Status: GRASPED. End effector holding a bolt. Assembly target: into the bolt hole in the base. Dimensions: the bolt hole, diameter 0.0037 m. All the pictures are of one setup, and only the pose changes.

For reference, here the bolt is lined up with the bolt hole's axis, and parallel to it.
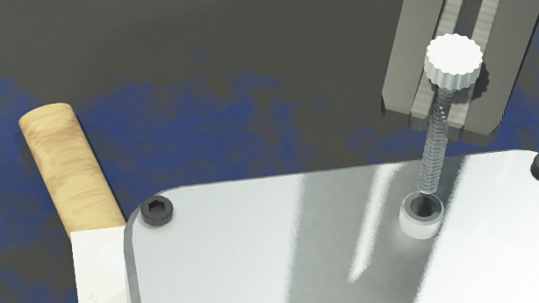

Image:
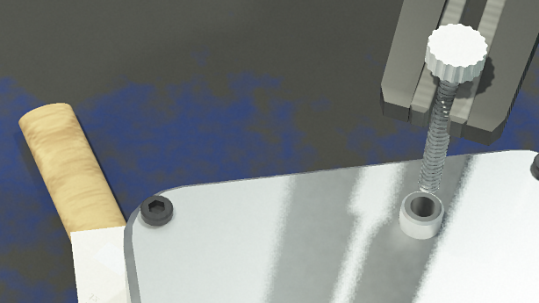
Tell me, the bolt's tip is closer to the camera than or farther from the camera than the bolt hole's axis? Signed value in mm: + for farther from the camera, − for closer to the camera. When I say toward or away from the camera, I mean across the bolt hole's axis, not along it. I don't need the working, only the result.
-7
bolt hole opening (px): [423, 206]

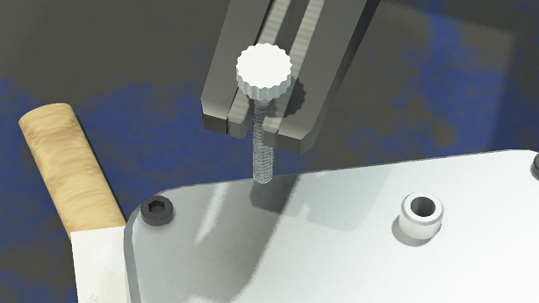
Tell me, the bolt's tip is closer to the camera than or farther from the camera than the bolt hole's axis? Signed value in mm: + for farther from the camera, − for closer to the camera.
2
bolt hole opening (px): [423, 206]

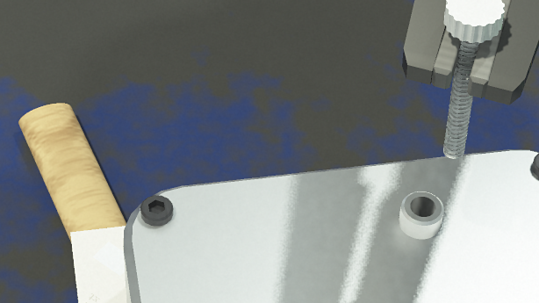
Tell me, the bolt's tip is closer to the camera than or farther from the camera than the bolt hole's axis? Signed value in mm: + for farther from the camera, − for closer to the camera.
0
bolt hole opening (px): [423, 206]

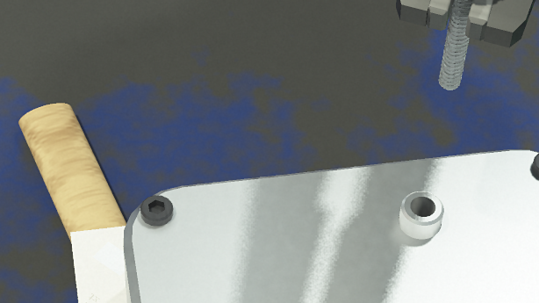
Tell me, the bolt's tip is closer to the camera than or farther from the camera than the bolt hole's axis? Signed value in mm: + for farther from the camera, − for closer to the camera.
2
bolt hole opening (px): [423, 206]
